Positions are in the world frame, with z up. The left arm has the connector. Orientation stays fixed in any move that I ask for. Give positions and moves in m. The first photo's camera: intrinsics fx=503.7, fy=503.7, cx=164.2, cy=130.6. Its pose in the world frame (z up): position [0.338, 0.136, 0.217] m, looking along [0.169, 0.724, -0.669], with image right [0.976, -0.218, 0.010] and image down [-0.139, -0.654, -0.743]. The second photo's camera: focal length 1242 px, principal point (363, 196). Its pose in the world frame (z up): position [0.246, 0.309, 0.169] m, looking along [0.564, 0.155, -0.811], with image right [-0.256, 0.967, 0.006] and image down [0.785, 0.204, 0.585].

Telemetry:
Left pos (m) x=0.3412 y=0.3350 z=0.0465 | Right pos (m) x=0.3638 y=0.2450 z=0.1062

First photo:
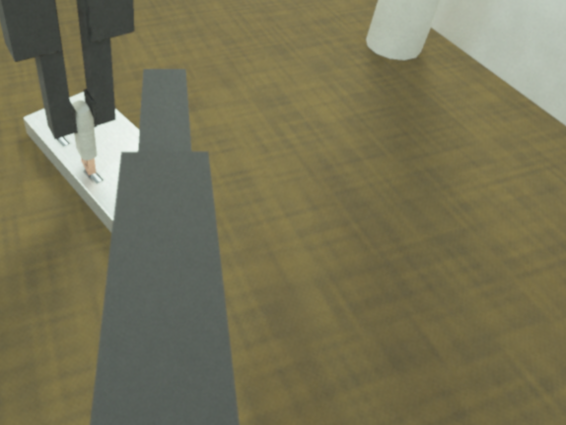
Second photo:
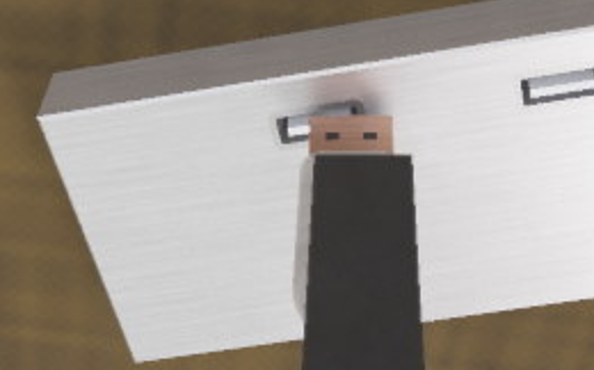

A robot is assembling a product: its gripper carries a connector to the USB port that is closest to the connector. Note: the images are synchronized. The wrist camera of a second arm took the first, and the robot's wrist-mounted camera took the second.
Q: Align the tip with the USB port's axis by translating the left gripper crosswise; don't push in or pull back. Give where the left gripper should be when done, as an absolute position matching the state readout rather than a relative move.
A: x=0.3436 y=0.3305 z=0.0465
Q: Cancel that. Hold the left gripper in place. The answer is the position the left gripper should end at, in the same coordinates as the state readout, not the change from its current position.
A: x=0.3412 y=0.3350 z=0.0465
